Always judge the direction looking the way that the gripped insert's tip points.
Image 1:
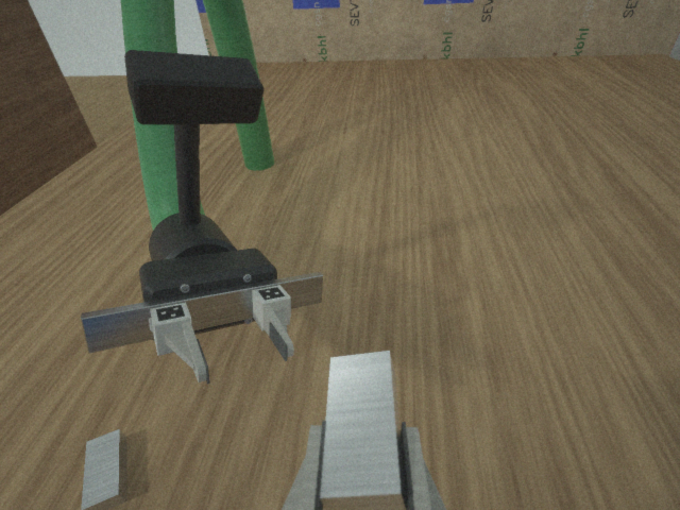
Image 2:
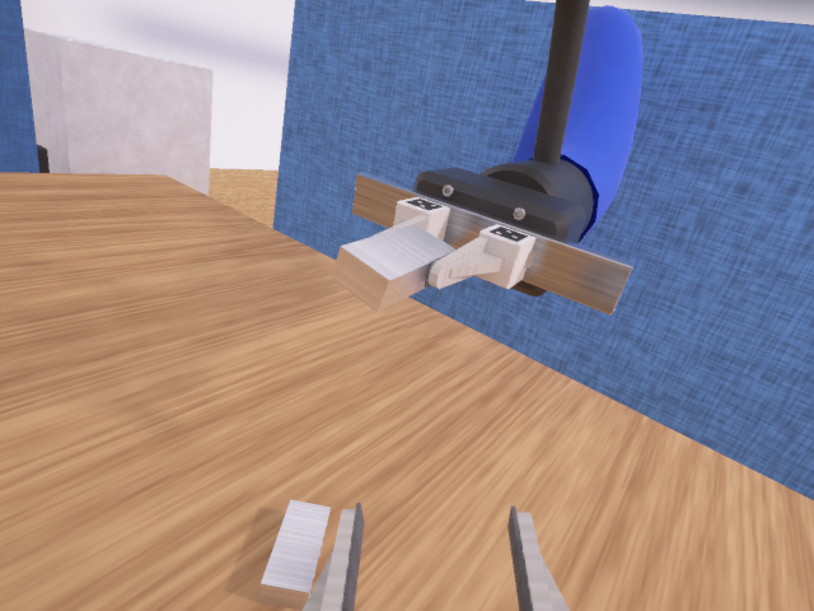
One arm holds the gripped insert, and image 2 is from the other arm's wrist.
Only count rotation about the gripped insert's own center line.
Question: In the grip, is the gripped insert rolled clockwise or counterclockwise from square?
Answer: Counterclockwise
